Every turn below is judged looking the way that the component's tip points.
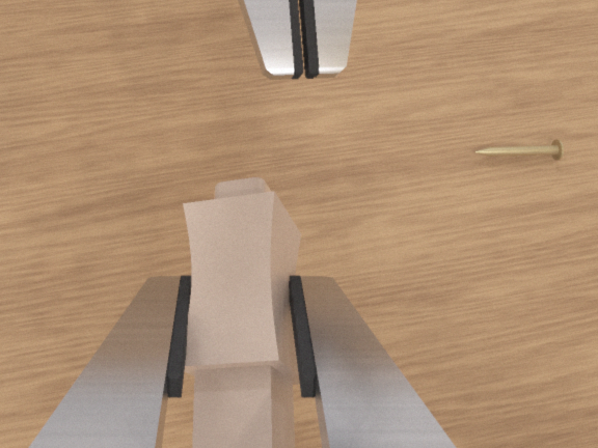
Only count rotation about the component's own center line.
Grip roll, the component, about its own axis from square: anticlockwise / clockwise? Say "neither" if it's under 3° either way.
Anticlockwise
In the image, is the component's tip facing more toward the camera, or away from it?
Away
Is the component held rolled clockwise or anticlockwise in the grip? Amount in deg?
18° anticlockwise
